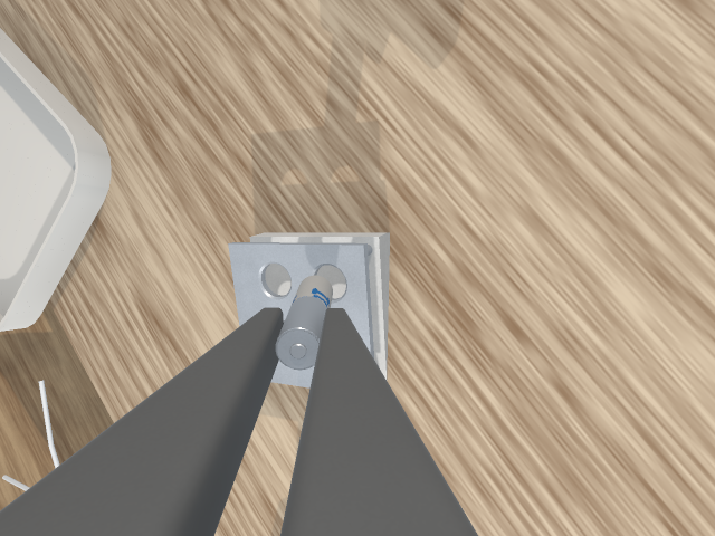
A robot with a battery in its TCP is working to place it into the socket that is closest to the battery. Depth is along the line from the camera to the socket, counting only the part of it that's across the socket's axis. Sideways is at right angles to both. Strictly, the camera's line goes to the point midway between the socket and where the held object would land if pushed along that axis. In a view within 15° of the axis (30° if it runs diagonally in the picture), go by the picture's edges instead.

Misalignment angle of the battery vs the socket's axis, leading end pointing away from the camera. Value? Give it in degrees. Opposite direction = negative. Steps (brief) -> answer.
Leading end at [315, 291]
50 mm back along its center line: [298, 349]
If it were straight, that would be at [238, 337]
The difference has a component of 36.2 px nearer to the camera
At about 2.53 px/mm, that's 36.2 / 2.53 = 14.3 mm
Its back end leans asin(14.3 / 50) = 17° that way, so its leading end points further from the camera
Answer: 17

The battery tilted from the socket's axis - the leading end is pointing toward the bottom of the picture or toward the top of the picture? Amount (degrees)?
14° up

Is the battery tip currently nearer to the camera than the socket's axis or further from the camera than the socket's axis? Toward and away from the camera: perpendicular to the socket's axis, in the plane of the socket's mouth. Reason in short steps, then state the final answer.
Leading end at [315, 291], socket at [328, 283]
Gap along the axis ≈ 9.8 mm
Pushed straight in, it lands at [326, 284]
Its miss has a component of 2.3 px further from the camera
Scale that way ≈ 1.97 px/mm
Offset = 2.3 / 1.97 = 1.2 mm
Answer: Further
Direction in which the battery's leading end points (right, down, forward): [0.00, -0.30, 0.95]
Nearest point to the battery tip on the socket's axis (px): [317, 289]
